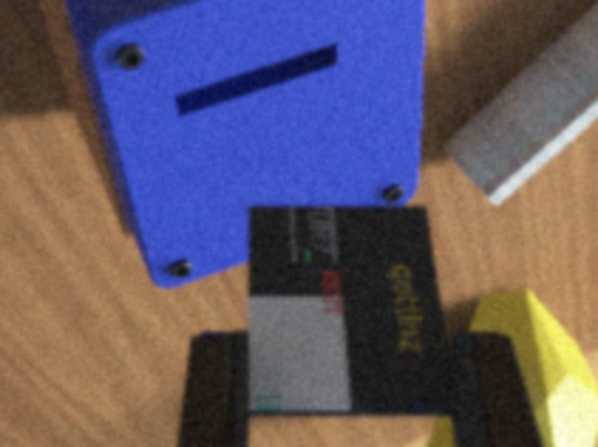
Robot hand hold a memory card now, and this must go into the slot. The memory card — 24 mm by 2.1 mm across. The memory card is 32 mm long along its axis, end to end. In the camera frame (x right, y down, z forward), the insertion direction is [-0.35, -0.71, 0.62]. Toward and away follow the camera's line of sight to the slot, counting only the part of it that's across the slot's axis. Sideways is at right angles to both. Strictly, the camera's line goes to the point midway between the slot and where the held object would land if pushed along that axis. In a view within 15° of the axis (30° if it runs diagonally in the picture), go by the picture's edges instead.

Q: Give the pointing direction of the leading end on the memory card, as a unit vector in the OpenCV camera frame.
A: [0.00, -0.79, 0.62]

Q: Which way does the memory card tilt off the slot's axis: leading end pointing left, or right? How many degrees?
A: Right, 20 degrees

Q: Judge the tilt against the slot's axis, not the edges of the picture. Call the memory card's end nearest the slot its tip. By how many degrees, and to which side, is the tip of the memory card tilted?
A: 20° to the right

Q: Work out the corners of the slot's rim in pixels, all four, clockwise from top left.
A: (174, 95), (337, 42), (337, 64), (179, 117)

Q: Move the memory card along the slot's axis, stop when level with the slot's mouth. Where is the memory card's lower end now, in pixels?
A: (258, 81)

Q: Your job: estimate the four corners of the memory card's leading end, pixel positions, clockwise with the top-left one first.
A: (247, 203), (426, 203), (424, 214), (247, 214)

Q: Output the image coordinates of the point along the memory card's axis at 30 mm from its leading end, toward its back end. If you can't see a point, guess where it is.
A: (351, 399)

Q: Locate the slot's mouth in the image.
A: (258, 79)

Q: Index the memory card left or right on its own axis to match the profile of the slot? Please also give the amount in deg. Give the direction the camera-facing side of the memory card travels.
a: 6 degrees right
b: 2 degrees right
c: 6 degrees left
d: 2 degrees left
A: c

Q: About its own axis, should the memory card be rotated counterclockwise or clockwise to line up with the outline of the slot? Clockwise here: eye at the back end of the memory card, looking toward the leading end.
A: Counterclockwise

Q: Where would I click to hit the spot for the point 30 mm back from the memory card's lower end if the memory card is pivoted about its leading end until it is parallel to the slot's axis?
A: (440, 379)

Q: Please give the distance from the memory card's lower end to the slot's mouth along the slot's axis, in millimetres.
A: 29.3 mm

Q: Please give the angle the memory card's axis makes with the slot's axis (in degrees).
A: 21 degrees
